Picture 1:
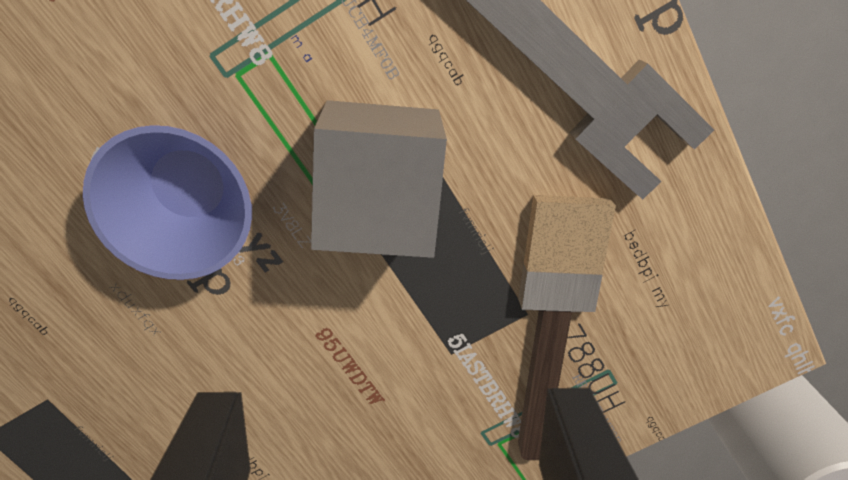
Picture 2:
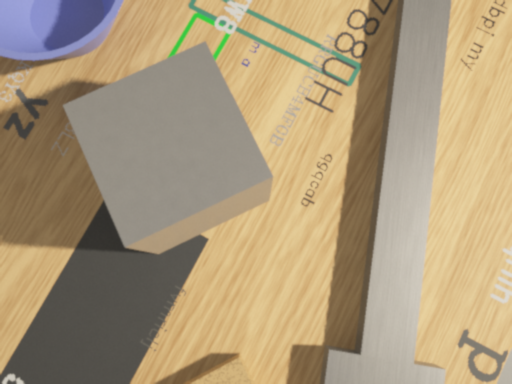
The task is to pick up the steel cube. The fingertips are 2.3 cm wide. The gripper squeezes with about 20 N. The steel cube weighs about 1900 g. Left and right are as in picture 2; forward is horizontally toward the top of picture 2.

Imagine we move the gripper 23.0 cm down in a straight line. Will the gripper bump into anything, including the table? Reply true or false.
true
